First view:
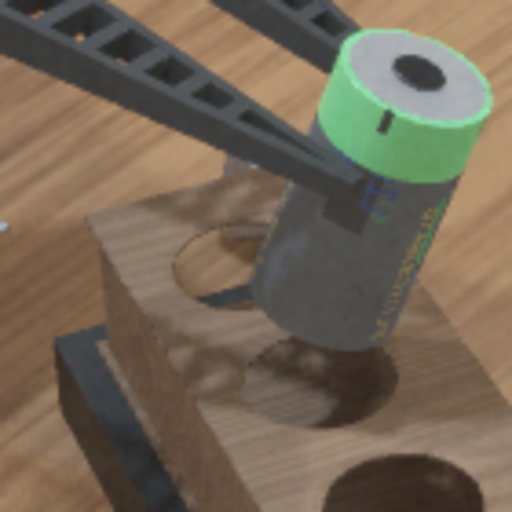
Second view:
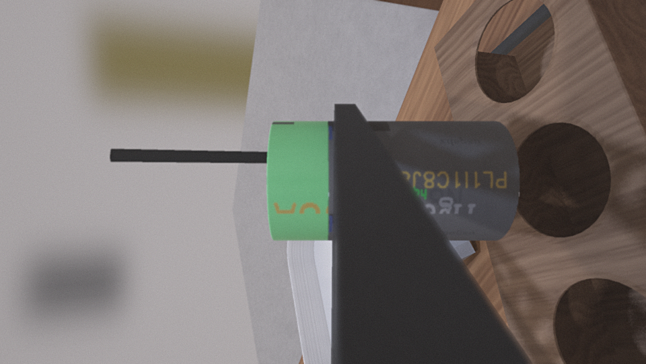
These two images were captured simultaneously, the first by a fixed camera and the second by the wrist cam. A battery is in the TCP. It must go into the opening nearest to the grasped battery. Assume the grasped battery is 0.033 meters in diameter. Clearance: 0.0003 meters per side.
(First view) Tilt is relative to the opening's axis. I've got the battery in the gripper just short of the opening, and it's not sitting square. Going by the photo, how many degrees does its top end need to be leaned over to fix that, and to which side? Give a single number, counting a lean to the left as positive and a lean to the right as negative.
21°
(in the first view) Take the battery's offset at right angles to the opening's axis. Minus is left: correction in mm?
-1.1 mm
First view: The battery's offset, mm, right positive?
1.1 mm
